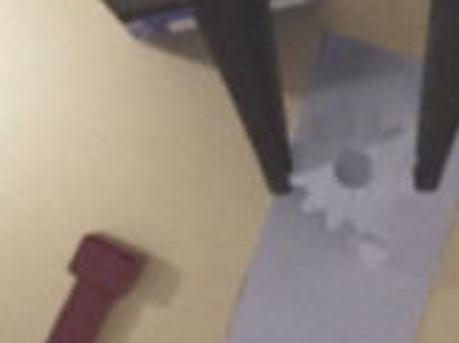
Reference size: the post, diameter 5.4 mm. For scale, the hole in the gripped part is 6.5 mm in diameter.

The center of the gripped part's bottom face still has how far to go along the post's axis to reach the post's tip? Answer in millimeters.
Can't tell exactly when looking along the axis: roughly 0 to 15 mm. A side view would help.

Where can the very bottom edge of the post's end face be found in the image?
(373, 266)

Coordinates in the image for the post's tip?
(373, 251)

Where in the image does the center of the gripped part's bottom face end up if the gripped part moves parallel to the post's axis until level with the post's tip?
(352, 170)

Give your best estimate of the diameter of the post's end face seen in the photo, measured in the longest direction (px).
30 px

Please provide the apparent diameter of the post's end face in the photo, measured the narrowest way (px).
29 px

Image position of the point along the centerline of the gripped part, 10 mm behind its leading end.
(353, 169)

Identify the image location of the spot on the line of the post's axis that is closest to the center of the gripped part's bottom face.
(374, 252)

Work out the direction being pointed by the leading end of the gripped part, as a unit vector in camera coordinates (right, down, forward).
[0.02, 0.03, 1.00]

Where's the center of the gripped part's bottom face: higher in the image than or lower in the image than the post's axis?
Higher

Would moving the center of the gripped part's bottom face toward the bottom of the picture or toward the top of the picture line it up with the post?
Down

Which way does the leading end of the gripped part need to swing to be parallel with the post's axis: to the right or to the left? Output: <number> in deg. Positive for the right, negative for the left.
-5

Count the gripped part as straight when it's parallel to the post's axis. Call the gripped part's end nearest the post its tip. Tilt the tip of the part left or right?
Left

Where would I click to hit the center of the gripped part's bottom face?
(353, 170)
